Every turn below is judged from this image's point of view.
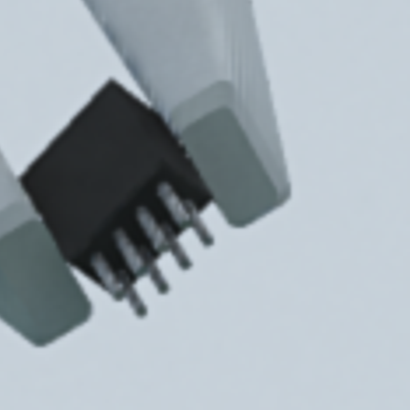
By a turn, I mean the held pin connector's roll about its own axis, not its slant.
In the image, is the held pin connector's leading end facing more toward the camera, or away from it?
Toward

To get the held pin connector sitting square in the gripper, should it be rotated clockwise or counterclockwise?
Clockwise
